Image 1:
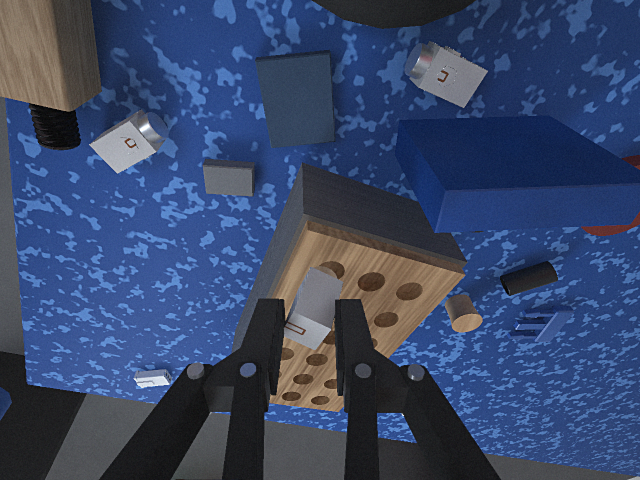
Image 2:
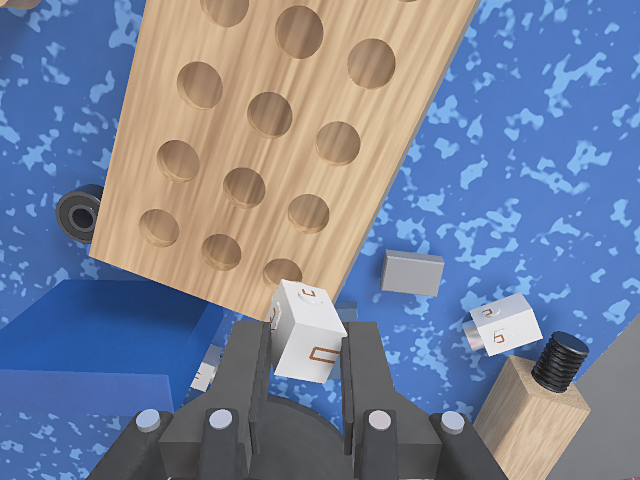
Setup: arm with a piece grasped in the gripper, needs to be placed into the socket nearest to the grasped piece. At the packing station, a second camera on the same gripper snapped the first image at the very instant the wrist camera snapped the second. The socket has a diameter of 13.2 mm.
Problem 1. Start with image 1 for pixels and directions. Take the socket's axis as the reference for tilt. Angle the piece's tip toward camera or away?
toward
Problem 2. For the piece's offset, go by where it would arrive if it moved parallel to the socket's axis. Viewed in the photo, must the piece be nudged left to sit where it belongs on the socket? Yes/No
No
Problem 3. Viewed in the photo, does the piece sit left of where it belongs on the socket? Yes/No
Yes
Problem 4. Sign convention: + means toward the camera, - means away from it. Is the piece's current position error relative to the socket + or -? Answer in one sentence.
The error is +.
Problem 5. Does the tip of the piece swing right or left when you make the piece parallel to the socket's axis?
Left
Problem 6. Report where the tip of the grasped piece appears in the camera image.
x=323, y=276
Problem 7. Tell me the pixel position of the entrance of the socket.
x=330, y=271
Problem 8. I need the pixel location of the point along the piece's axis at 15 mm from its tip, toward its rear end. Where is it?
x=314, y=302
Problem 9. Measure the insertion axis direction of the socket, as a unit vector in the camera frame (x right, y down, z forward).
[-0.05, -0.63, 0.77]
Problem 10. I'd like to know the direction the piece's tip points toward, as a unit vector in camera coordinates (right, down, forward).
[0.23, -0.60, 0.76]
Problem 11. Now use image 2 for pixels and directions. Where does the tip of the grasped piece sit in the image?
x=291, y=298
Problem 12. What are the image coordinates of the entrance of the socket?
x=282, y=276
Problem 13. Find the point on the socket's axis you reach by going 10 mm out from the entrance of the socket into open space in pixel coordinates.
x=277, y=291
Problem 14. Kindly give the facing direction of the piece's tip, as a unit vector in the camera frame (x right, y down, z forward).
[-0.23, -0.38, 0.90]
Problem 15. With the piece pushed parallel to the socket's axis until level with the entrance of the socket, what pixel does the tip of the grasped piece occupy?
x=294, y=287
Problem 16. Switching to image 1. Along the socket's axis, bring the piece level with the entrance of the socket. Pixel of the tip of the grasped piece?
x=322, y=265
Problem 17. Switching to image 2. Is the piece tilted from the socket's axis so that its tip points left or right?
Left
